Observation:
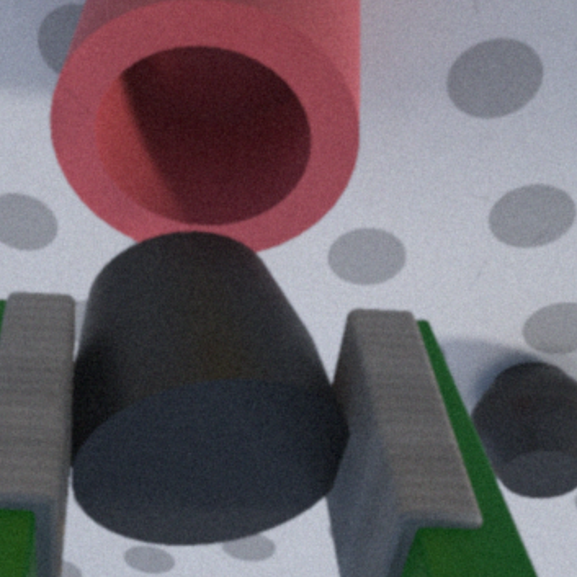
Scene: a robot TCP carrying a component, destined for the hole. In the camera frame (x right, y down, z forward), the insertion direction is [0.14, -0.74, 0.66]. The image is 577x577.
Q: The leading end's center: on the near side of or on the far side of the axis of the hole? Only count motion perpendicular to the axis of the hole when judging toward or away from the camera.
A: far side

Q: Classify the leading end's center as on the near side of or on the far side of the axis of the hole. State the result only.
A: far side

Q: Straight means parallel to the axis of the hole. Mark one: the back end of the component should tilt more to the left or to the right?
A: left

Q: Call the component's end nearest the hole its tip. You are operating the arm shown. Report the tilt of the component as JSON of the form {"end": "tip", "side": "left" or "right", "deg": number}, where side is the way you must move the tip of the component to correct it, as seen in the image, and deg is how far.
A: {"end": "tip", "side": "right", "deg": 15}

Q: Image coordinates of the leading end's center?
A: (179, 301)

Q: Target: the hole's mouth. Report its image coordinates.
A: (201, 142)

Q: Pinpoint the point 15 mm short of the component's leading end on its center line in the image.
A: (196, 389)

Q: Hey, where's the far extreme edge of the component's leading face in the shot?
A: (169, 362)

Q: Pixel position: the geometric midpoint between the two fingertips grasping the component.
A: (203, 377)

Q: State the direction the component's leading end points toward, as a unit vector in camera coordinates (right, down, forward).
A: [-0.11, -0.75, 0.66]

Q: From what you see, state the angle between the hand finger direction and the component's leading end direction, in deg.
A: 12°

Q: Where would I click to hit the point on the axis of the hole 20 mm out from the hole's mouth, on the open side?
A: (185, 235)

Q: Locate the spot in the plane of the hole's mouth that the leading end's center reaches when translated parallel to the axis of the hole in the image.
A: (200, 175)
